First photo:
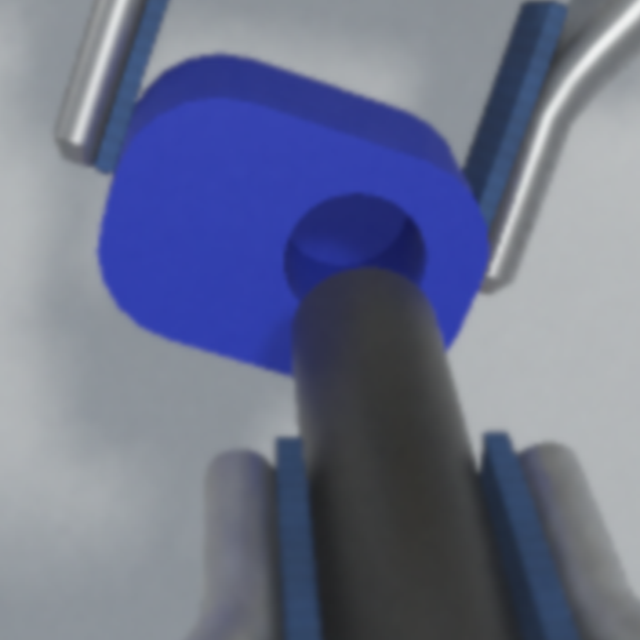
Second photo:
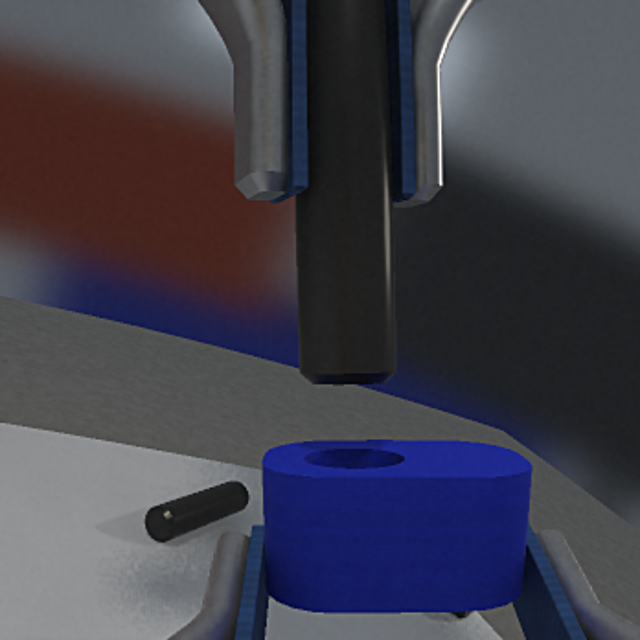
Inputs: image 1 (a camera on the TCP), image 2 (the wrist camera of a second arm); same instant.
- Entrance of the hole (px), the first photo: (355, 260)
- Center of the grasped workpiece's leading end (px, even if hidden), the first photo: (362, 327)
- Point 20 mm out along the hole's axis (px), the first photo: (377, 363)
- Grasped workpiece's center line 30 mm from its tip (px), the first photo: (401, 545)
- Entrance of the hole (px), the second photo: (354, 457)
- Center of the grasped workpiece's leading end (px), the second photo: (348, 382)
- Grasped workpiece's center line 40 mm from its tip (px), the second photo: (339, 69)
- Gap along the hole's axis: 9.0 mm
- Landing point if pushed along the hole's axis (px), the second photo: (348, 454)
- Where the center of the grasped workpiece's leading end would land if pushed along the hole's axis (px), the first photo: (354, 283)
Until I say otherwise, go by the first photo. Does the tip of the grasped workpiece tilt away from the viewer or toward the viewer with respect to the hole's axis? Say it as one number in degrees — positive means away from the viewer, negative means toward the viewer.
-2.3
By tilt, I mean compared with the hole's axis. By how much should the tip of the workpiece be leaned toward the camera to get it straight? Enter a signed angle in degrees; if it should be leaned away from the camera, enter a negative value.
-2.3°
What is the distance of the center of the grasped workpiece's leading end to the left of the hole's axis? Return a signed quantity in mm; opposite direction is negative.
0.5
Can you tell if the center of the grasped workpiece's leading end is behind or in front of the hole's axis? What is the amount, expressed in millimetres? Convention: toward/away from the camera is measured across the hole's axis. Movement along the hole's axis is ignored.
Behind, 2.1 mm
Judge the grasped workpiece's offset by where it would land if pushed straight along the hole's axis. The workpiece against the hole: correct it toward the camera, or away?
toward the camera
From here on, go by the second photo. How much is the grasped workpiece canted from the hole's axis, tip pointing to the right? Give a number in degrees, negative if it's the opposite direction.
0.9
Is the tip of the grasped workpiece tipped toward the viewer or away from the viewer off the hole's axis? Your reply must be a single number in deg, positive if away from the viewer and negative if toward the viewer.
-2.2
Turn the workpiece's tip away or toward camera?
away
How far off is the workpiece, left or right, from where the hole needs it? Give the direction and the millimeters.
0.7 mm left
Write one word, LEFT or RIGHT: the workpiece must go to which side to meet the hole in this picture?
RIGHT
